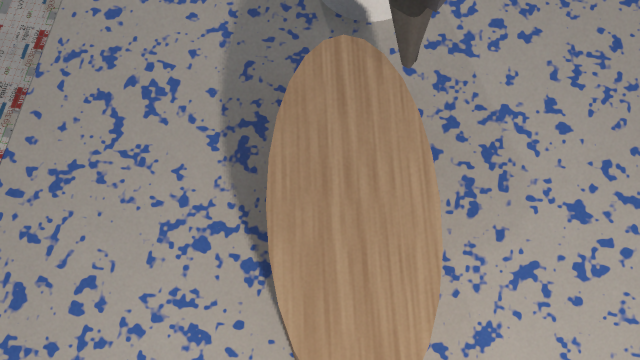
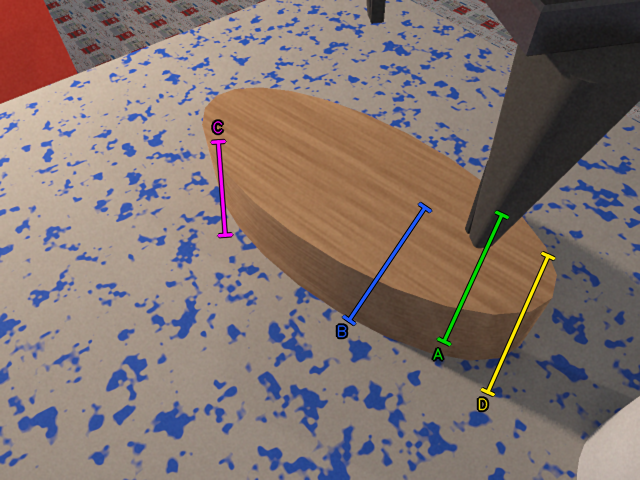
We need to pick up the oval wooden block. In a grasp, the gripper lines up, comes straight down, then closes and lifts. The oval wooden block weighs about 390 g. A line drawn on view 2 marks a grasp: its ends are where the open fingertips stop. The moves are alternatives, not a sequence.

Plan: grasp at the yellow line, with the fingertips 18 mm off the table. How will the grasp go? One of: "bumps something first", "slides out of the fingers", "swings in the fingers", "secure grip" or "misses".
slides out of the fingers

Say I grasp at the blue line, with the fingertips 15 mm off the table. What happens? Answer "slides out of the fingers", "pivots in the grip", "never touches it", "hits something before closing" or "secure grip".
hits something before closing
